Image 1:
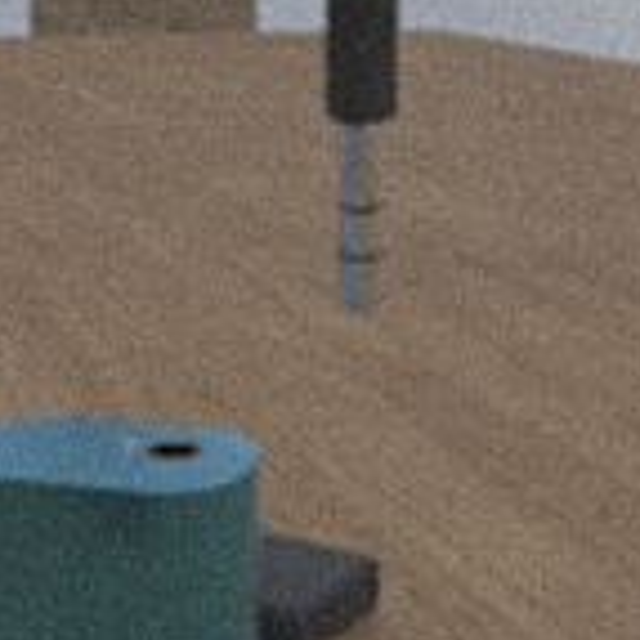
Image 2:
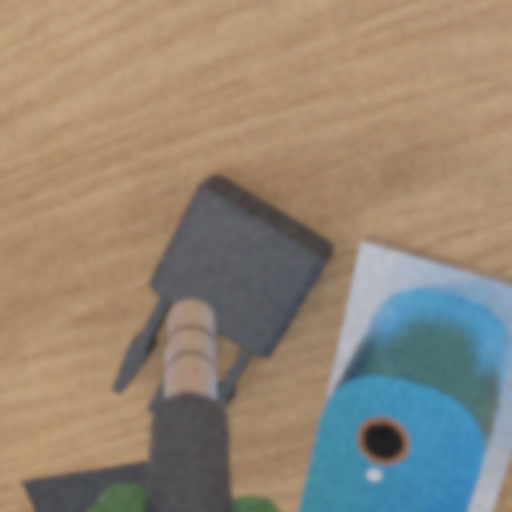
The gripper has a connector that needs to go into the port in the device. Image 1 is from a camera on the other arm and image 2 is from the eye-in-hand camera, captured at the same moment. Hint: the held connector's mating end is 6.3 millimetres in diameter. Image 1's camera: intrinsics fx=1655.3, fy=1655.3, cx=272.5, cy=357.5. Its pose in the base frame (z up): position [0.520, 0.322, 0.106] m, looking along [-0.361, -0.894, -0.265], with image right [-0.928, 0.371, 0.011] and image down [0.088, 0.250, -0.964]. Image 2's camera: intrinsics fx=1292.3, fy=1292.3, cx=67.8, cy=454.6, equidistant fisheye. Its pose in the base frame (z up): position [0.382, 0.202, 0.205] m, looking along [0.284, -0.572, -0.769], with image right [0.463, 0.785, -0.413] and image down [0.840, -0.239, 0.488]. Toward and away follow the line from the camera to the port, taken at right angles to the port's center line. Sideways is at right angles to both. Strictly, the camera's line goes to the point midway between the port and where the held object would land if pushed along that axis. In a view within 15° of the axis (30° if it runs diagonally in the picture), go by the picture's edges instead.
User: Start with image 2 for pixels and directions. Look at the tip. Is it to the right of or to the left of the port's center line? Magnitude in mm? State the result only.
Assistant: 32.9 mm left
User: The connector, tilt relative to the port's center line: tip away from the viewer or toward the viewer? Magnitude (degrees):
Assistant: 8° away
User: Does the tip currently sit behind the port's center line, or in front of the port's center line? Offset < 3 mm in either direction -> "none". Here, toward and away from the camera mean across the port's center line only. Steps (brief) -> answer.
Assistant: Image 2: tip at (191, 317), port at (383, 441)
Image 1: tip at (360, 306), port at (173, 450)
Let g be the gap along the axis, d the offset away from image 2's camera, and s the offset to the right in image 2
s ≈ -32.9 mm
In image 2 it looks -4.9 mm out along the axis: 0.52 g + 0.84 d + 0.14 s = -4.9
In image 1 it looks 19.8 mm out along the axis: 0.95 g + 0.18 d - 0.26 s = 19.8
Solving: g = 13.5 mm, d = -8.7 mm
So: In front
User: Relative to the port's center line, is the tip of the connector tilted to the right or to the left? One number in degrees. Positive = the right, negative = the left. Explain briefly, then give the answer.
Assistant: Tip at (191, 317)
30 mm back along its center line: (189, 426)
If it were straight, that would be at (107, 417)
The difference has a component of 75.3 px to the right
At about 8.38 px/mm, that's 75.3 / 8.38 = 9.0 mm
Its back end leans asin(9.0 / 30) = 17° that way, so its tip points to the left
So: -17
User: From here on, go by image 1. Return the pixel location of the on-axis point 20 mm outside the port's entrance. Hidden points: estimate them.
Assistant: (172, 297)
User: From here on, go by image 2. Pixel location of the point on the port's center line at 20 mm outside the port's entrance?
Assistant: (351, 510)
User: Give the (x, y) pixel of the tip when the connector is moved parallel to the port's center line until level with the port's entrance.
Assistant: (221, 280)
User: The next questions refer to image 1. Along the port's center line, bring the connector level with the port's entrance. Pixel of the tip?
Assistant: (358, 399)
